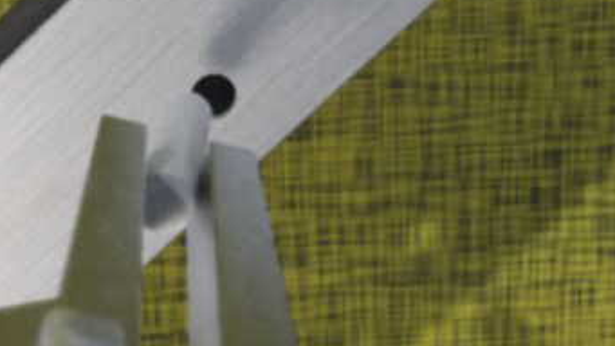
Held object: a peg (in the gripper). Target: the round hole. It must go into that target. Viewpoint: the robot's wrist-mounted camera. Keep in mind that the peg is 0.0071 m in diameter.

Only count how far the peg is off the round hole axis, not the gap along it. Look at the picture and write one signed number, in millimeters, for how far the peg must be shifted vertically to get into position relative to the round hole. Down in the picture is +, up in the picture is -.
+1.0 mm

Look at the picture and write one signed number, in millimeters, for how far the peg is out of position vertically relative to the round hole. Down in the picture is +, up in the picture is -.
-1.0 mm

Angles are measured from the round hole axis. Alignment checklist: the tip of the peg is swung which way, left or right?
right

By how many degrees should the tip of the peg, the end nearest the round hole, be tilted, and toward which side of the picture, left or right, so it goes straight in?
6.0° to the left

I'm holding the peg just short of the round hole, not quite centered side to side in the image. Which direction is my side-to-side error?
Leftward.
